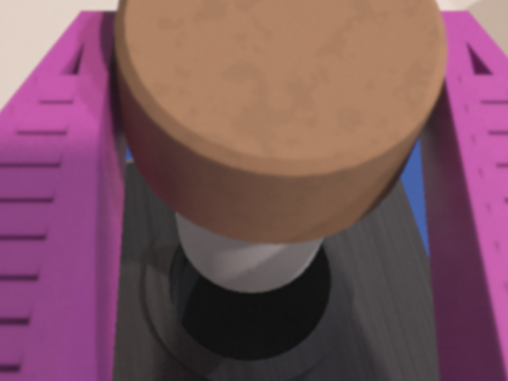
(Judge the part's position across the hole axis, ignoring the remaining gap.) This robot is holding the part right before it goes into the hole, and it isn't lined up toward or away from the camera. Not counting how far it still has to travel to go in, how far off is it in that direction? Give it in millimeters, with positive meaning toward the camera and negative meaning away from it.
-3.9 mm
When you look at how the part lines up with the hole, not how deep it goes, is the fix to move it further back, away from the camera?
No
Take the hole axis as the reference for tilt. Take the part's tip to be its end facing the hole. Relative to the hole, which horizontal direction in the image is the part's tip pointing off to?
Left
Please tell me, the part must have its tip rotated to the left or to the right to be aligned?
To the right.
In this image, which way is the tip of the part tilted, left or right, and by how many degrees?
Left, 5.0 degrees
